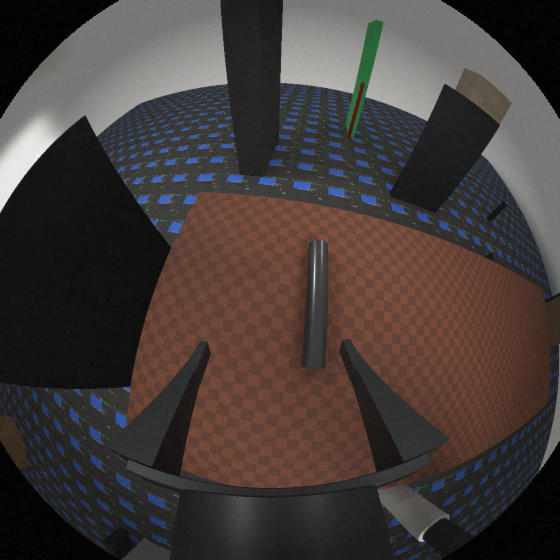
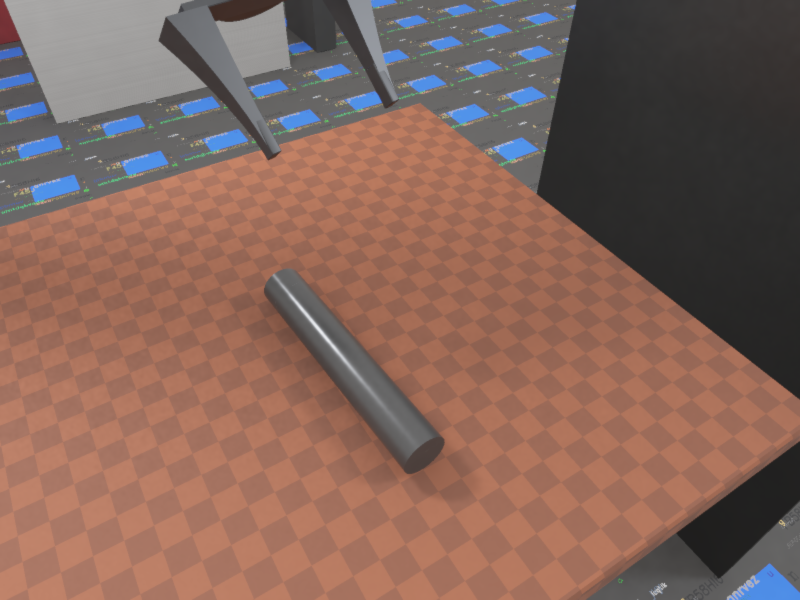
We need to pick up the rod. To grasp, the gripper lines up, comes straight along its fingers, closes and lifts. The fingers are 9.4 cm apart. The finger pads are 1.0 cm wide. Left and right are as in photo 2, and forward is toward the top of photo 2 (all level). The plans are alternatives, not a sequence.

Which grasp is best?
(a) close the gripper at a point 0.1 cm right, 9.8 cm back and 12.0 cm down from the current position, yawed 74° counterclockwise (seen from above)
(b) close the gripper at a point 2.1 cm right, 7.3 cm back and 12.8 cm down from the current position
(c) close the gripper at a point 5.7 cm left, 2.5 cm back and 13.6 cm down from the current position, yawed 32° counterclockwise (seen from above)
(b)
